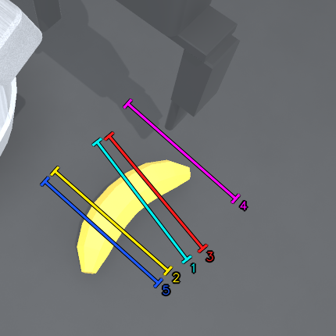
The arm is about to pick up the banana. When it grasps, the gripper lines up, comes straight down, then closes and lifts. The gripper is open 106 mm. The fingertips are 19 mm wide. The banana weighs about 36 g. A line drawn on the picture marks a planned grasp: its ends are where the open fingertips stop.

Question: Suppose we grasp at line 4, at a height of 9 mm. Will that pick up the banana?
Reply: No.
